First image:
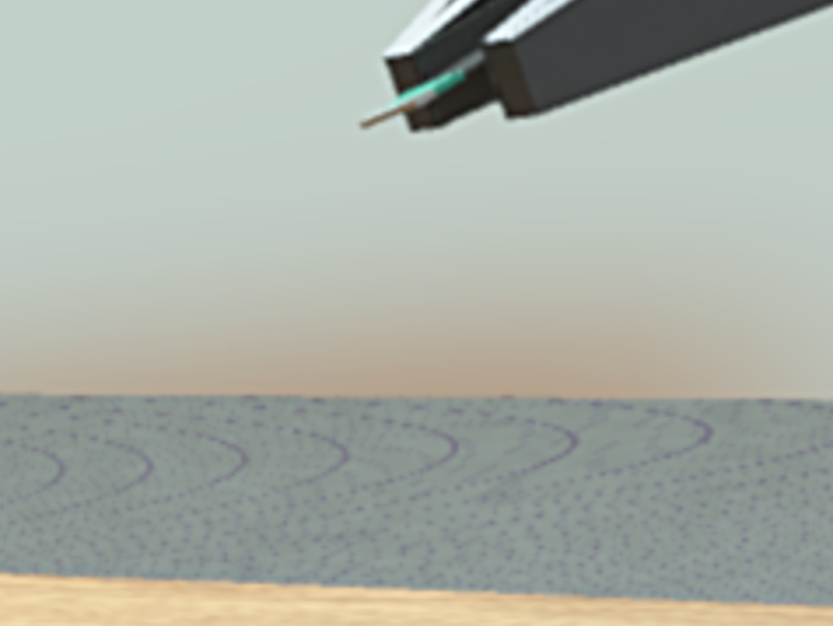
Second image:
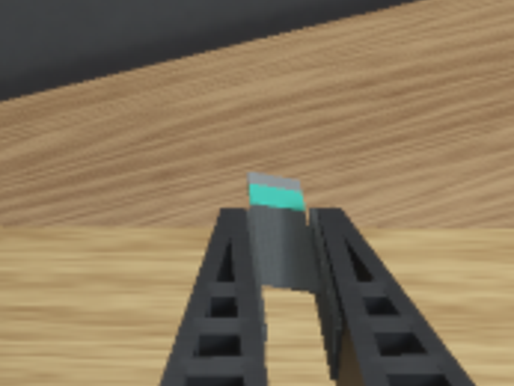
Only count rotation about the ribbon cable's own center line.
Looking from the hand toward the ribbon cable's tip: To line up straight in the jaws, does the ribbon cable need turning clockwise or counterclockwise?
Counterclockwise
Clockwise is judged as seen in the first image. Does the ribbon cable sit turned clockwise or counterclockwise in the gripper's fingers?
Counterclockwise
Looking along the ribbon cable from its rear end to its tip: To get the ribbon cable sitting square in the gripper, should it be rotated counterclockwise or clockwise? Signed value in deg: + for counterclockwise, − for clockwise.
12
